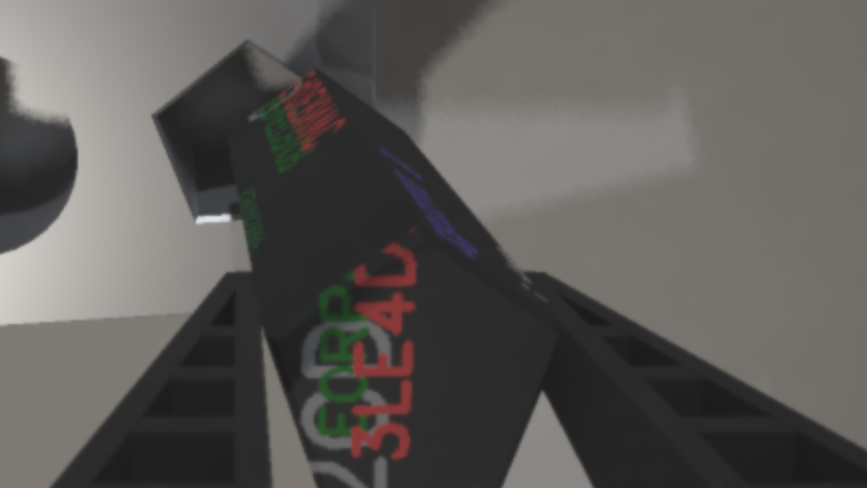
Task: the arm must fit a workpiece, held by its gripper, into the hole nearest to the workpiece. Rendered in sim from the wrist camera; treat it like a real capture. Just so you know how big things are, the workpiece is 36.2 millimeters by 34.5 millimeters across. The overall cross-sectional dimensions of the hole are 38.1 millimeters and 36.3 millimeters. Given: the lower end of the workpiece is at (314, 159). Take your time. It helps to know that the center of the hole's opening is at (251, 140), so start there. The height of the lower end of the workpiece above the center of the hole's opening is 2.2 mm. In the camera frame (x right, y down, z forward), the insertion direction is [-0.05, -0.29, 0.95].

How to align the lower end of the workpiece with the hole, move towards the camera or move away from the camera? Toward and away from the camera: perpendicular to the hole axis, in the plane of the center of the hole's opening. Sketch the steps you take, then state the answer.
Tip at (314, 159), hole at (251, 140)
Gap along the axis ≈ 2.2 mm
Pushed straight in, it lands at (313, 155)
Its miss has a component of 32.5 px away from the camera
Scale that way ≈ 4.64 px/mm
Offset = 32.5 / 4.64 = 7.0 mm
So: Towards

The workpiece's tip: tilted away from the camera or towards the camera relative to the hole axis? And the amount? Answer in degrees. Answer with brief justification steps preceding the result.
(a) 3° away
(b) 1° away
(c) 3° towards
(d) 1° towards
If it were straight, the workpiece would be seen about 19° from end-on
It's seen about 16° from end-on
Its tail end leans 19 - 16 = 3° towards the camera, so its tip points away from the camera
So: a

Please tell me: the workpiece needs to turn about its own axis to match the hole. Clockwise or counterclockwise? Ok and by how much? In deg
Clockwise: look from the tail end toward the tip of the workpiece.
Counterclockwise, 3°

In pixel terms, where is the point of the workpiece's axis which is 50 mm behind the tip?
(350, 236)

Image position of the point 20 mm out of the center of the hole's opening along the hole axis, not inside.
(258, 171)

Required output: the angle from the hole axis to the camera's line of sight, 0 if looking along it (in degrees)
17°

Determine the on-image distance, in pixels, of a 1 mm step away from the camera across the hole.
4.7

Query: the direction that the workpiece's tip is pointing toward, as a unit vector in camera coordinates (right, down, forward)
[-0.05, -0.24, 0.97]

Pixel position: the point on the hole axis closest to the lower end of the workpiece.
(252, 143)

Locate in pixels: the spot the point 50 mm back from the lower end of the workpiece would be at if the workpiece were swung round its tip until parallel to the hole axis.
(350, 252)
